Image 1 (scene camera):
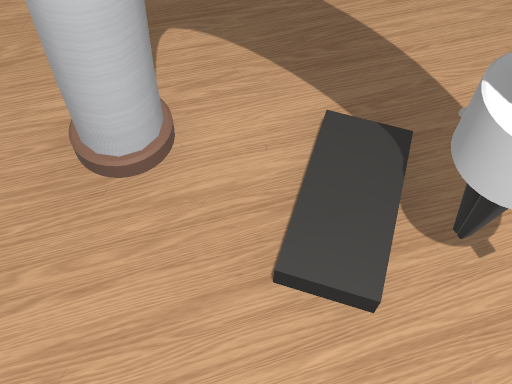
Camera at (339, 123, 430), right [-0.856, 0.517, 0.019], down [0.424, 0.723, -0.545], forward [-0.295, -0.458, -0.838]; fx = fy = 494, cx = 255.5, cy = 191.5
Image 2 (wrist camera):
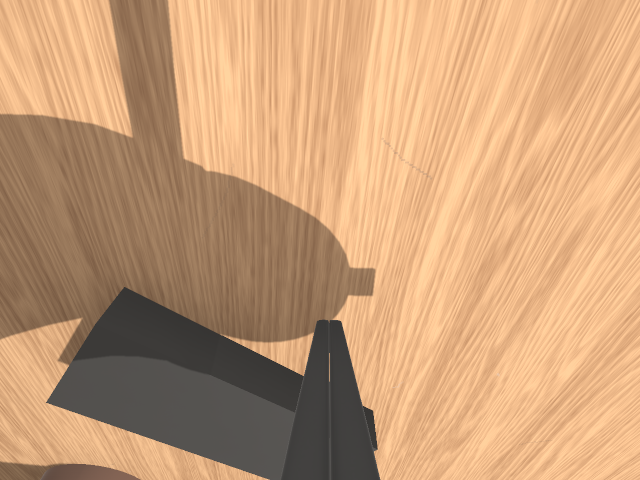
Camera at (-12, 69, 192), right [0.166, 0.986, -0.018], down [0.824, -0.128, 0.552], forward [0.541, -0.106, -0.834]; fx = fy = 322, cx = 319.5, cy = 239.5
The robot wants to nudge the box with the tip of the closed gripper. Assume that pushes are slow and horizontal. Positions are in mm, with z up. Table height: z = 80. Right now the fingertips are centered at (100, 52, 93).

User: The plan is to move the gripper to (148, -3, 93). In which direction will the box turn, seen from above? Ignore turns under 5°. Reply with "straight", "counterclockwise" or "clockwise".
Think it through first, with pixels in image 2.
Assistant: The push goes from (328, 326) to (243, 395).
In image 2, it goes mostly left.
The center of mass is at (227, 407).
The push's line passes through the center of mass.
Pushing left, through the center of mass, slides it with almost no turn.
Answer: straight

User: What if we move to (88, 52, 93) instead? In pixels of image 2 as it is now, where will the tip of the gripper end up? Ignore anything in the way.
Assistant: (325, 309)
